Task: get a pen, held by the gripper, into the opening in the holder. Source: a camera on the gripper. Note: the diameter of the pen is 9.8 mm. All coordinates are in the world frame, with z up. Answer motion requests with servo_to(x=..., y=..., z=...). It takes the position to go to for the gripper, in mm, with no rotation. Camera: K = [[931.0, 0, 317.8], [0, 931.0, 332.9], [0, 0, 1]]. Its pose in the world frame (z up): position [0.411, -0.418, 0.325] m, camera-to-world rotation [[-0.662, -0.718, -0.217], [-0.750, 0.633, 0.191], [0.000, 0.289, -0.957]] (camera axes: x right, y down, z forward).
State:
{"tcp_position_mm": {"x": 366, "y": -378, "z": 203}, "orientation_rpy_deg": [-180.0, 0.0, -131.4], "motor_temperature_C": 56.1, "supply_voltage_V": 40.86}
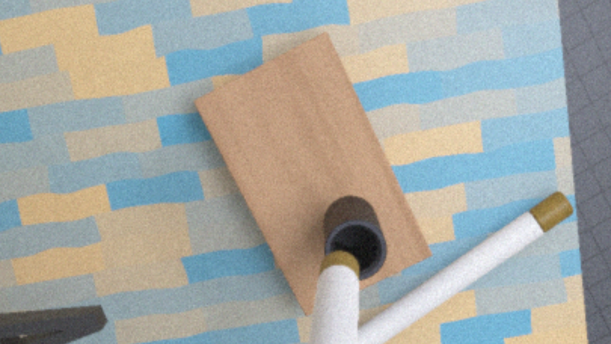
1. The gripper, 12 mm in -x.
servo_to(x=354, y=-378, z=203)

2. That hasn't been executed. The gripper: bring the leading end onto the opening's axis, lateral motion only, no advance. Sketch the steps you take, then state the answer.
Now at {"x": 366, "y": -378, "z": 203}
Move by {"x": -5, "y": -3, "z": 0}
x: 366 - 5 = 361
y: -378 - 3 = -381
z: 203 + 0 = 203
=> servo_to(x=361, y=-381, z=203)
